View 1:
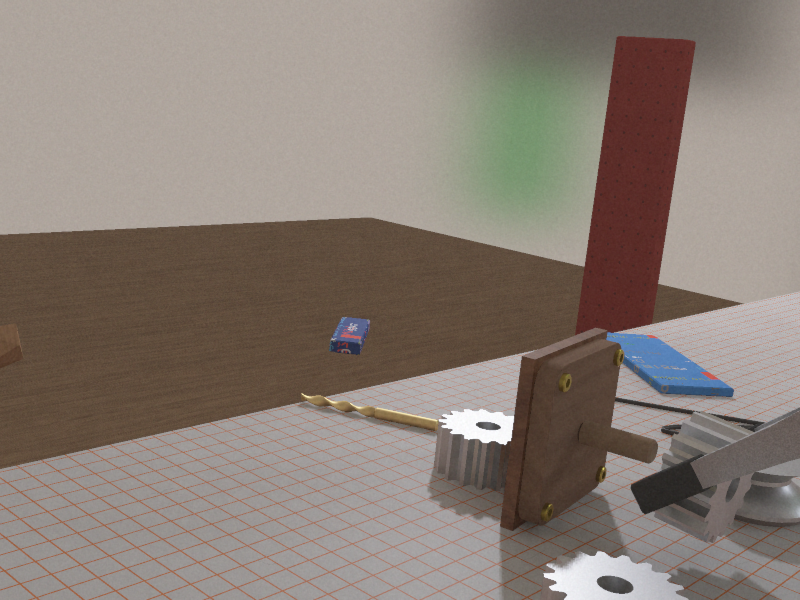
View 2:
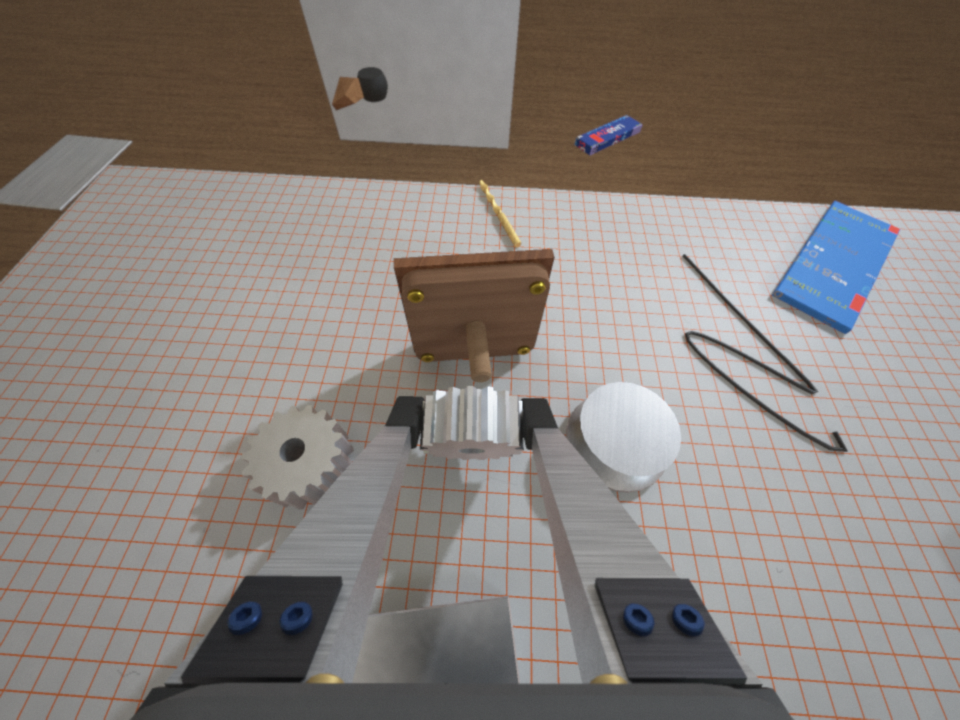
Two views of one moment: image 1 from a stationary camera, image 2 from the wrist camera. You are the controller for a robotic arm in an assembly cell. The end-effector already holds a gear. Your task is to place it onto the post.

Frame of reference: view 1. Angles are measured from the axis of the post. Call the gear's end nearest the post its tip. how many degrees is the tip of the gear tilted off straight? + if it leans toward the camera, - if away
-4°
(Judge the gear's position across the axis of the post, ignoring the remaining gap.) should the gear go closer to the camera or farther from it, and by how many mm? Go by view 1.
farther from the camera, 4.3 mm
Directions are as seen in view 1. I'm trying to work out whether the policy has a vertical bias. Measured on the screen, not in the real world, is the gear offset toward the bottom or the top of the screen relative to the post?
Bottom
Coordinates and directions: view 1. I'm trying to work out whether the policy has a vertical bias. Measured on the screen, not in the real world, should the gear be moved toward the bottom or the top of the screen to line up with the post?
Top
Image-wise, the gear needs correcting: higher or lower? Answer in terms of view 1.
Higher
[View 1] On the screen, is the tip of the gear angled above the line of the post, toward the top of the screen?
Yes
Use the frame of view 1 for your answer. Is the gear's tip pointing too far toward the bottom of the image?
No
